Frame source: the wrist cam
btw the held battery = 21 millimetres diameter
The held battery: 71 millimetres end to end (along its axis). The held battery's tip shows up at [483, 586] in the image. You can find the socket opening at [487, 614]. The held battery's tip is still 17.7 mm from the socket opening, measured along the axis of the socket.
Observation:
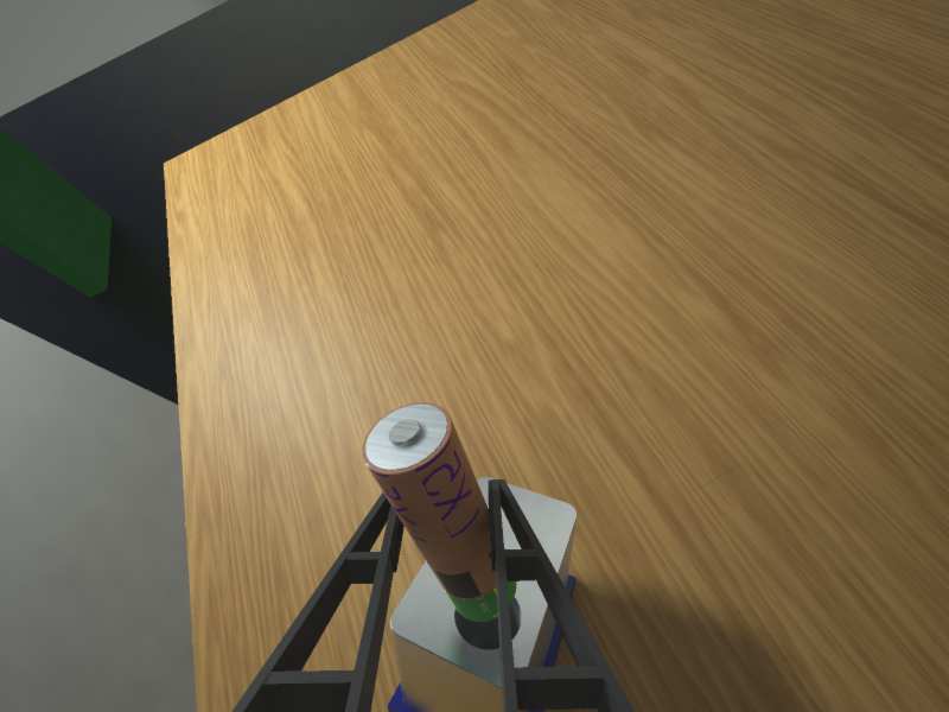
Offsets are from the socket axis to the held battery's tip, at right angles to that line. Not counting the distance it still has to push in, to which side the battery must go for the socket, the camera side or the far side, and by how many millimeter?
To the far side, 1.8 mm.
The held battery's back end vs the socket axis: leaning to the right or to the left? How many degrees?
Left, 14°
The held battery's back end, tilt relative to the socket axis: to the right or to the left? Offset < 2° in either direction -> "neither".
Left
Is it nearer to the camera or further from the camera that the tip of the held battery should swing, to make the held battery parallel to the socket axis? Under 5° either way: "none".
Nearer
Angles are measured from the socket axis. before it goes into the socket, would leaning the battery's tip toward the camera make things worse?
no
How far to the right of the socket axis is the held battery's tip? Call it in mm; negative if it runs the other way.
-1.4
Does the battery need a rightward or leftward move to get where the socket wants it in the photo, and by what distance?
Rightward, 1.4 mm
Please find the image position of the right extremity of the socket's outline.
[521, 615]
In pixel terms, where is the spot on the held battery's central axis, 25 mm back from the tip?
[461, 543]
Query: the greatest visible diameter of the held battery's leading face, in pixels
71 px
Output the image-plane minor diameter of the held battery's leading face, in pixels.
63 px
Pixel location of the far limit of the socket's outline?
[488, 582]
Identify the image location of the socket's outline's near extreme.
[487, 649]
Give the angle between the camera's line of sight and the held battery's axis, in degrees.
29°
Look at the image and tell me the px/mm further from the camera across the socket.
3.0
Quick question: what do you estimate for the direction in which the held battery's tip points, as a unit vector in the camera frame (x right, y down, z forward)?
[0.26, 0.78, 0.57]
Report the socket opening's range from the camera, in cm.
17.1 cm
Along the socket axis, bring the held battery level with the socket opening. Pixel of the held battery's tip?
[483, 619]
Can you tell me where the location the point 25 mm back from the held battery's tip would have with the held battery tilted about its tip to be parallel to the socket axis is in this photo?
[484, 531]
